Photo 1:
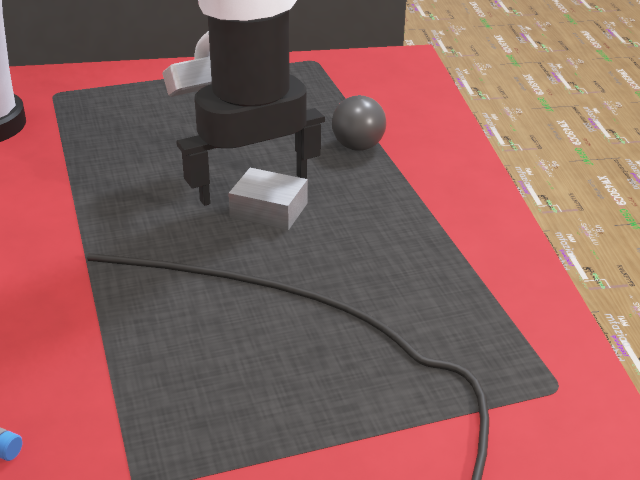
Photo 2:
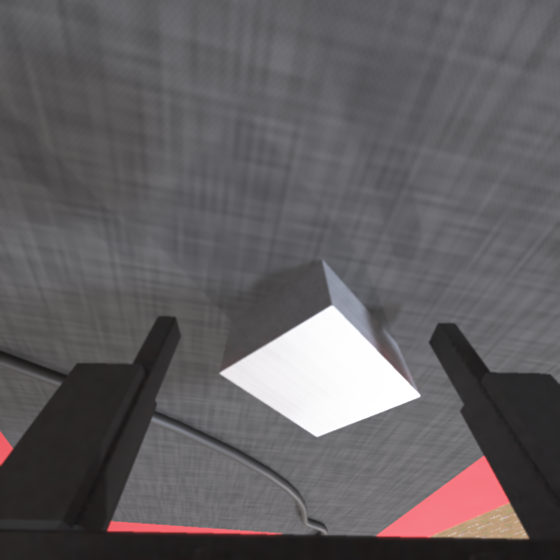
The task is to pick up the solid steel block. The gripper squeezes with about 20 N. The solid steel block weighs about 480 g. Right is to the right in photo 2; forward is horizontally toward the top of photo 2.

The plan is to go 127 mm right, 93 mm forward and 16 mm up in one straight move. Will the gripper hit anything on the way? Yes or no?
Yes
